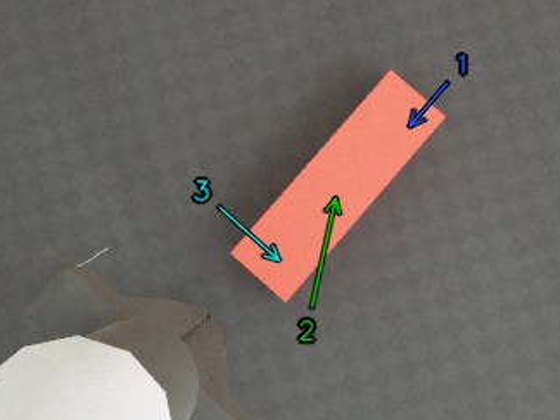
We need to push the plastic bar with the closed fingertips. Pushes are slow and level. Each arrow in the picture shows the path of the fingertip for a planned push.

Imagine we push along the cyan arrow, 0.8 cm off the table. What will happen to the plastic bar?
It slides, and turns counterclockwise by about 25° (seen from above).
